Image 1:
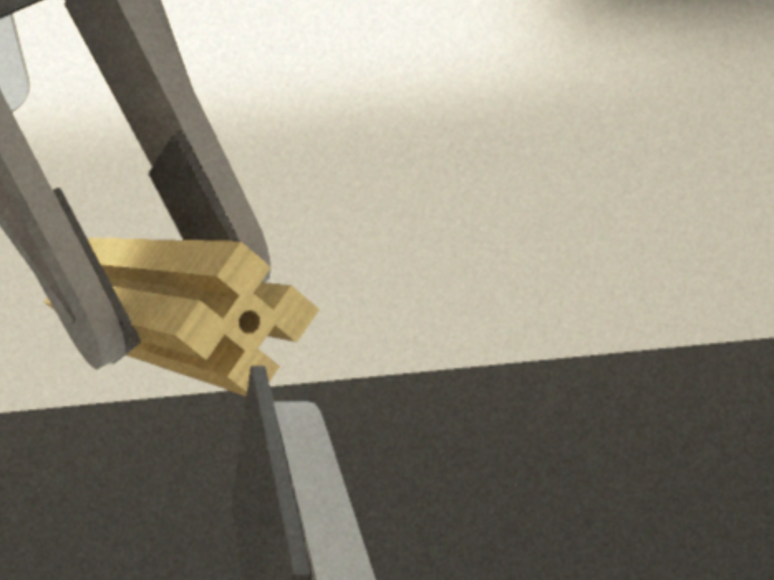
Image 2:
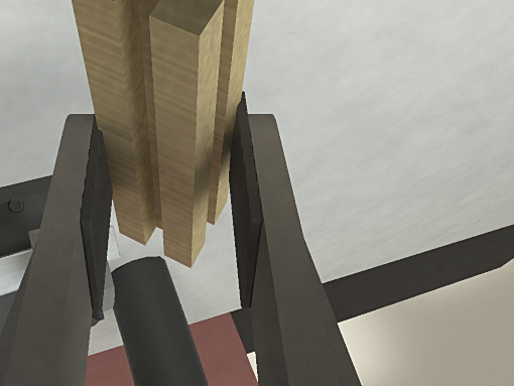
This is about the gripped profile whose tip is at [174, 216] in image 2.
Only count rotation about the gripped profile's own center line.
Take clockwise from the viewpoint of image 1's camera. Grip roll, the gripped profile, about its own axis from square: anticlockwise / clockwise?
anticlockwise
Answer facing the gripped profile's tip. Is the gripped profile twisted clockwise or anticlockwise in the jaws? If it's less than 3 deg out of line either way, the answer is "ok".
anticlockwise
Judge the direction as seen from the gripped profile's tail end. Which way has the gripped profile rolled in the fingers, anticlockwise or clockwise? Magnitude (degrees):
clockwise, 28 deg
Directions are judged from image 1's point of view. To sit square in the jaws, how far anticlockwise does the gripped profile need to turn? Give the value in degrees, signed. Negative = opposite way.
-28
